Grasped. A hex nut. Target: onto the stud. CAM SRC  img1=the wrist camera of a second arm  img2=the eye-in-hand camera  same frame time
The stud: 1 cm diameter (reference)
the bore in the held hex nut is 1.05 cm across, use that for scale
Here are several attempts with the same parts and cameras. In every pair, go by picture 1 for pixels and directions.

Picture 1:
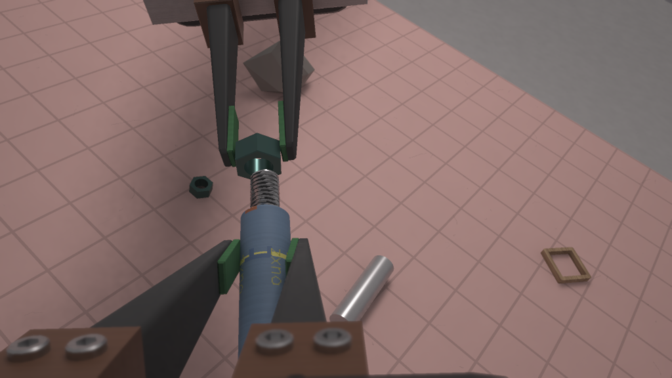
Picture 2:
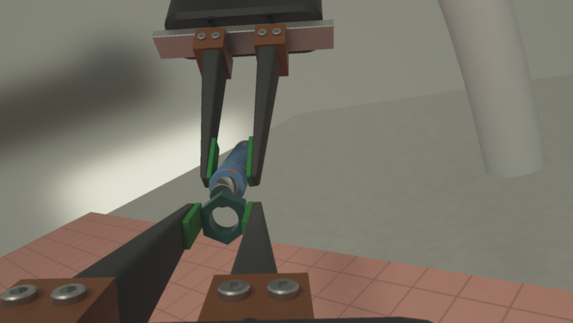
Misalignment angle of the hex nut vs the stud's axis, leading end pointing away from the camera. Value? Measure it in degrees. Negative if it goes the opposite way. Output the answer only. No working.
0

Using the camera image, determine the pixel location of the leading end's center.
(258, 167)

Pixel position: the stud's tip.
(264, 177)

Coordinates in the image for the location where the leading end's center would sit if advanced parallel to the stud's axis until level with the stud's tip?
(258, 186)

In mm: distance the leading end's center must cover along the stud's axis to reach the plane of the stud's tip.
8.5 mm

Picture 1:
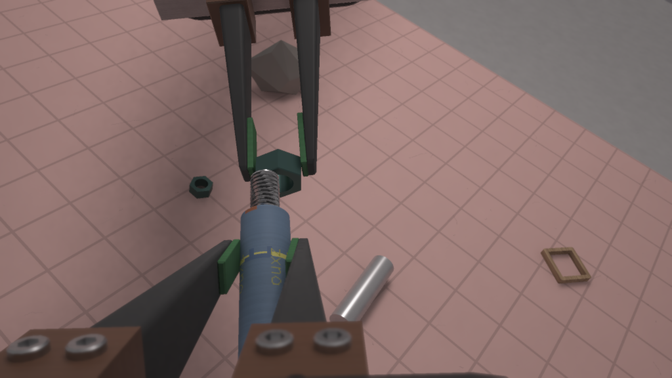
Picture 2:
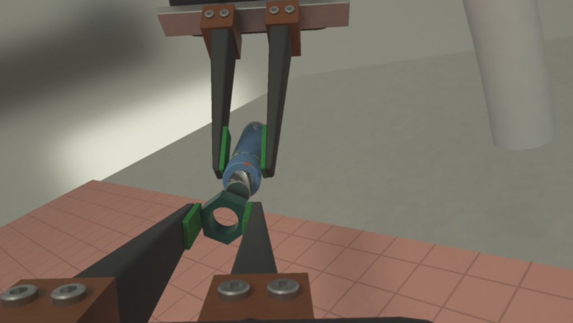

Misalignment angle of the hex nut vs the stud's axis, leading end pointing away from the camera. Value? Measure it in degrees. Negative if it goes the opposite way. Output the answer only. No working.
0

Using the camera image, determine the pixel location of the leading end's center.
(278, 183)

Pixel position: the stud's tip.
(264, 177)

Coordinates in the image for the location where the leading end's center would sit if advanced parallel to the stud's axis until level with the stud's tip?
(278, 188)

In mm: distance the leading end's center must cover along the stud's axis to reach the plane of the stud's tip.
2.0 mm

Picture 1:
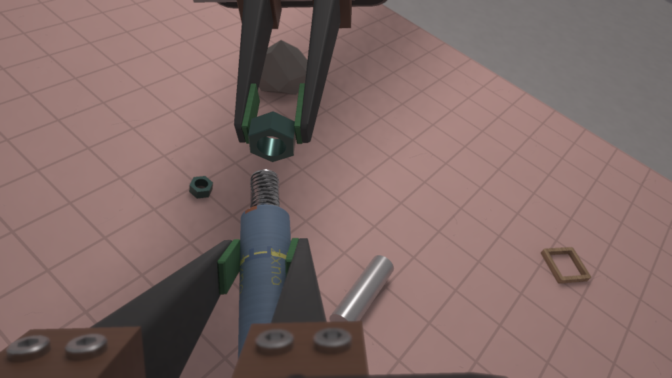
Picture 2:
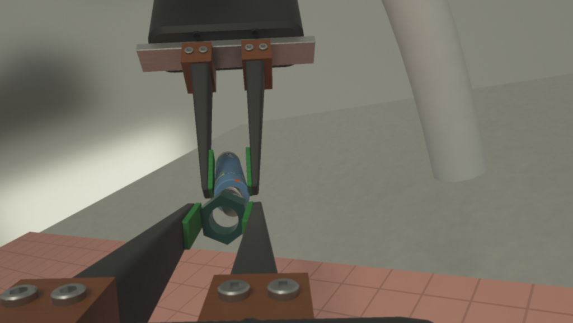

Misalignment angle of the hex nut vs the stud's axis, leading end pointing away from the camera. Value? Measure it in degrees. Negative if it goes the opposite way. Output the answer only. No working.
0

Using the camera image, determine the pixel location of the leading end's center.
(271, 146)

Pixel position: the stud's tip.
(264, 177)

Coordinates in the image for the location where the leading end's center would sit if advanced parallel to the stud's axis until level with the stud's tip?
(272, 176)

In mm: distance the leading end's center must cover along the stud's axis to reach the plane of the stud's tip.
13.6 mm
